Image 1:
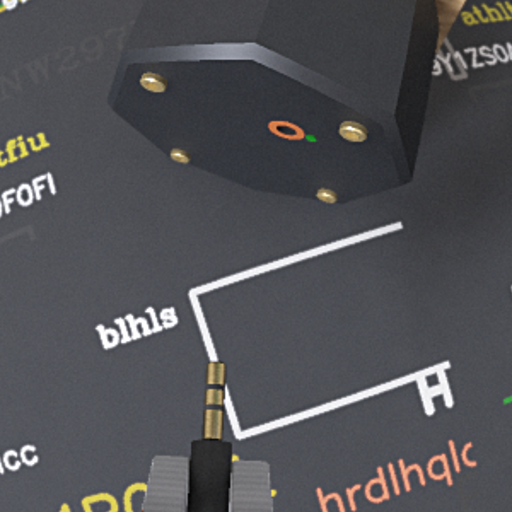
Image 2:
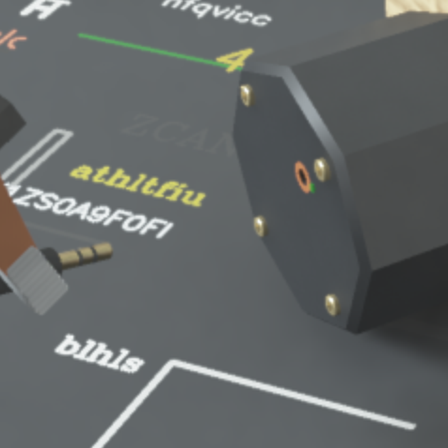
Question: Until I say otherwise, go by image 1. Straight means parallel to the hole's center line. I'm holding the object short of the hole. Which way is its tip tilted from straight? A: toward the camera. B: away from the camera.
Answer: B

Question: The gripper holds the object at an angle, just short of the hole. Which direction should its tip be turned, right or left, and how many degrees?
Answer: Right, 14 degrees

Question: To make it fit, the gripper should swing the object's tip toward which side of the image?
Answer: Right

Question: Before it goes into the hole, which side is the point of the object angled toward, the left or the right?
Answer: It's angled toward the left.

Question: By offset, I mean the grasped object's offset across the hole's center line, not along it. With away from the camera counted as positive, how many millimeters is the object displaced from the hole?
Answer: 2 mm

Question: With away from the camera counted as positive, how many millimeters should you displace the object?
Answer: -2 mm
